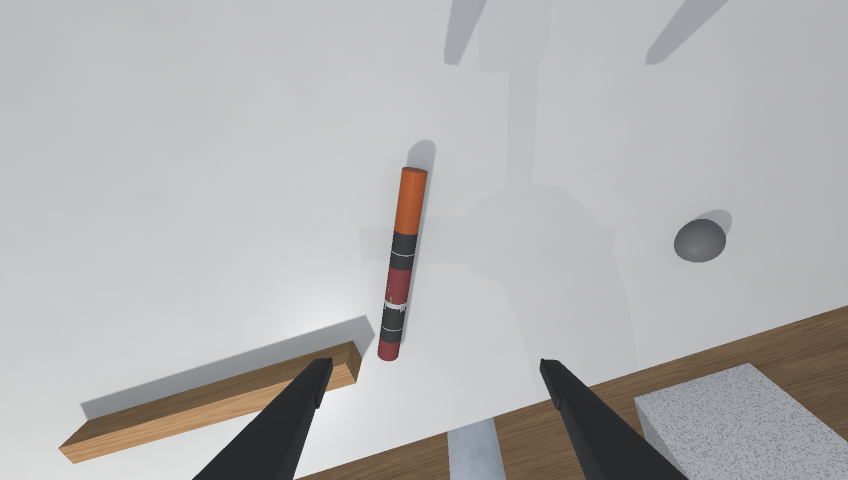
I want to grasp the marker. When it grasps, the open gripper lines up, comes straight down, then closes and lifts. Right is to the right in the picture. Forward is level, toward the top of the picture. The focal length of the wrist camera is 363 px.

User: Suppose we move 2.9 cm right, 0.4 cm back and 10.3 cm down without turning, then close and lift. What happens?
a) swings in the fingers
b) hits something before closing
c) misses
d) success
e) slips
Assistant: b
